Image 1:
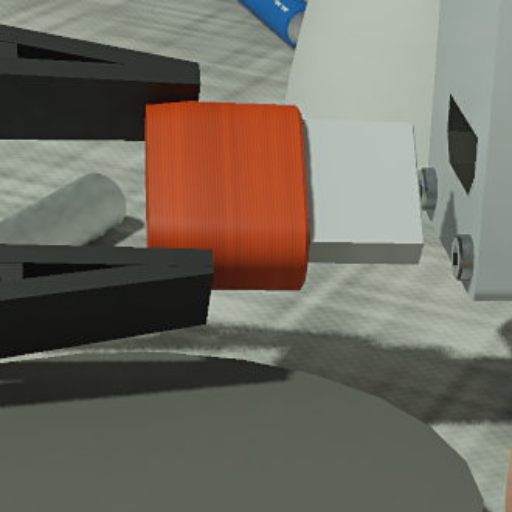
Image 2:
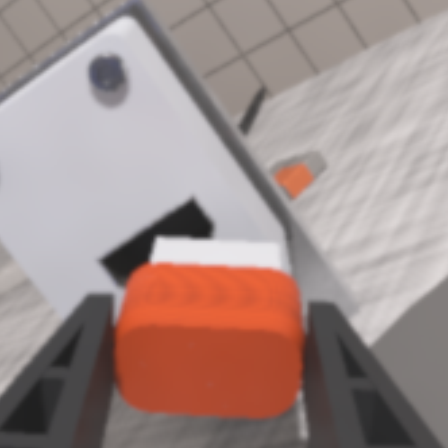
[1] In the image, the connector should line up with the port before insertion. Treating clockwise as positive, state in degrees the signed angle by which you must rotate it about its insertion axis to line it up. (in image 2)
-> -36.9°
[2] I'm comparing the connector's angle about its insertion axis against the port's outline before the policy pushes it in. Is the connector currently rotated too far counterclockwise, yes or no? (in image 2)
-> No.
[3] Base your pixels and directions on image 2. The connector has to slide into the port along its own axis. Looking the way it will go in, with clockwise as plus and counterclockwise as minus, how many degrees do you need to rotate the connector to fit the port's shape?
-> -36.9°
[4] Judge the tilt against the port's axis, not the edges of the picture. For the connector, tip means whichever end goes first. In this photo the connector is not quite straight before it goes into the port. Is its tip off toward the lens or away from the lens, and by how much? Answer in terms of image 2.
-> Toward the lens, 1.6°
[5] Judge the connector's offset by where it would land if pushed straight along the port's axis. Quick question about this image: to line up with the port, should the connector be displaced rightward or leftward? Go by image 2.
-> It should be displaced leftward.
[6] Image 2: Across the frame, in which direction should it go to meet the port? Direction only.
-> left
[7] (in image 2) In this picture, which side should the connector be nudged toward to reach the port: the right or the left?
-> It should be nudged toward the left.
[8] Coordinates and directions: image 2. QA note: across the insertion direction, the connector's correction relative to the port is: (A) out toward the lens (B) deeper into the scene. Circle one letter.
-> B
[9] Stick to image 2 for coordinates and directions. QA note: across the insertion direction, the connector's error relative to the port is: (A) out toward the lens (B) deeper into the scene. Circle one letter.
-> A
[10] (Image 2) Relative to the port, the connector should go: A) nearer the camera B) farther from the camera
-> B
